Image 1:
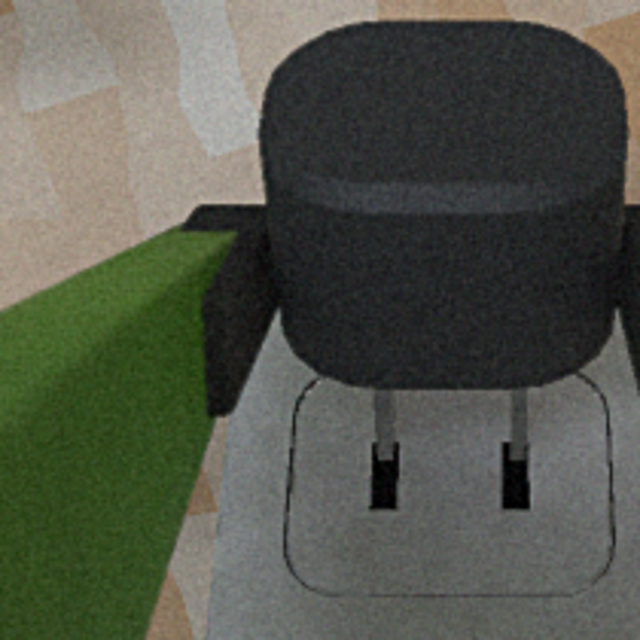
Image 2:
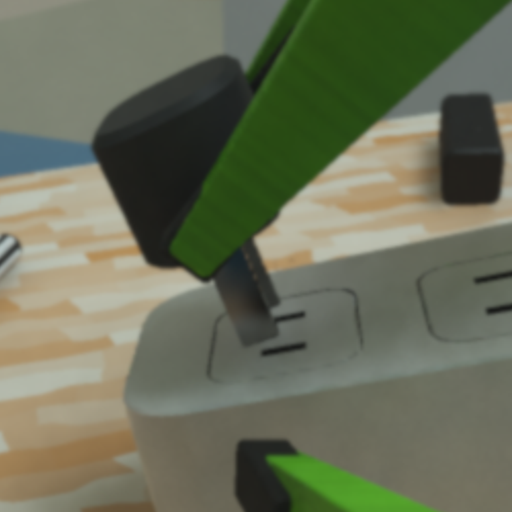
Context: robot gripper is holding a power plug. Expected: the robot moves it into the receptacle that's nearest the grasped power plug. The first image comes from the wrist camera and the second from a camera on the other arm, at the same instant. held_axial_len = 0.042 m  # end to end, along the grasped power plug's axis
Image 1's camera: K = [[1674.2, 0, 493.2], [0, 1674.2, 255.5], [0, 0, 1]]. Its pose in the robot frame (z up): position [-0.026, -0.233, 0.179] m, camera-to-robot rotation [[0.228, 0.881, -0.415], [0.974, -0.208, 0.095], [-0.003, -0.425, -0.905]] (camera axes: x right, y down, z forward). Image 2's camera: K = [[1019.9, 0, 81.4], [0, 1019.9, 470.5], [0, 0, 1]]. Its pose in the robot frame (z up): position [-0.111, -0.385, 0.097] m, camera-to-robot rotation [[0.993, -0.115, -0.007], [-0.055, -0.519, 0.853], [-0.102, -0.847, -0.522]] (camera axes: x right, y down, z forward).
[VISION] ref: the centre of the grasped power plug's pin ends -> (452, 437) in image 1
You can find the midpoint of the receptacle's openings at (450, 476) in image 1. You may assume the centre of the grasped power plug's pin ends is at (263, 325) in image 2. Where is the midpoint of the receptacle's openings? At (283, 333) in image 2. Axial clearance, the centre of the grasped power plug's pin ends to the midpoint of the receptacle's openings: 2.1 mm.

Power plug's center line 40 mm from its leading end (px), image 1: (444, 115)
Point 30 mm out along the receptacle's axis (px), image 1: (441, 302)
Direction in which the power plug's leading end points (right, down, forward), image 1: [0.00, 0.72, 0.69]
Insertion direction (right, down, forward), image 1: [0.00, 0.58, 0.81]
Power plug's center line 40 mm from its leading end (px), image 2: (166, 105)
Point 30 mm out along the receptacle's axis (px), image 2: (248, 161)
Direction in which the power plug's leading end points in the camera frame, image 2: [0.45, 0.79, 0.41]
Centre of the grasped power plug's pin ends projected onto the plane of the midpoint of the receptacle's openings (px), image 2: (265, 336)
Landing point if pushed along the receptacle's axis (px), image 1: (453, 447)

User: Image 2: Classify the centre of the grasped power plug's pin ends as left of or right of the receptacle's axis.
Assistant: Left

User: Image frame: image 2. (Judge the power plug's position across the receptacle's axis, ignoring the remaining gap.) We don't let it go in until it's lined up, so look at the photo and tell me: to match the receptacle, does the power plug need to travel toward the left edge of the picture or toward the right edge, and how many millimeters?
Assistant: Toward the right edge, 3.1 mm

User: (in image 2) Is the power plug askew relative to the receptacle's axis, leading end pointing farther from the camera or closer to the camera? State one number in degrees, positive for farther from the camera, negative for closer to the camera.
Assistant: -1

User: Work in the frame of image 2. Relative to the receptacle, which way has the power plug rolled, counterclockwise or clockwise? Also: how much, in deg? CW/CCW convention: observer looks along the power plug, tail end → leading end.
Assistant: 0°

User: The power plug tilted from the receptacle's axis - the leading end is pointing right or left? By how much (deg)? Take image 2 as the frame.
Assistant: Right, 10°

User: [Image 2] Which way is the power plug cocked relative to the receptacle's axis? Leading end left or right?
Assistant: Right

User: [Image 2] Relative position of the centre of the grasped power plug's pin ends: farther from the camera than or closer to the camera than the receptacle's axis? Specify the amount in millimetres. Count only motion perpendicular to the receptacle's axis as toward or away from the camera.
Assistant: Farther, 0.6 mm

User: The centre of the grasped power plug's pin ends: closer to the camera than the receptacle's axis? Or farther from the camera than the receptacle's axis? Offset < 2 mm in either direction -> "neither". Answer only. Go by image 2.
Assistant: neither

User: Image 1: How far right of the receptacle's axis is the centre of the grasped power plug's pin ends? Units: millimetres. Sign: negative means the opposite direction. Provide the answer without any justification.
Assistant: 0.4

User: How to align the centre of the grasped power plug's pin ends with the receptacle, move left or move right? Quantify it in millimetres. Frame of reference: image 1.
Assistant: Left, 0.4 mm
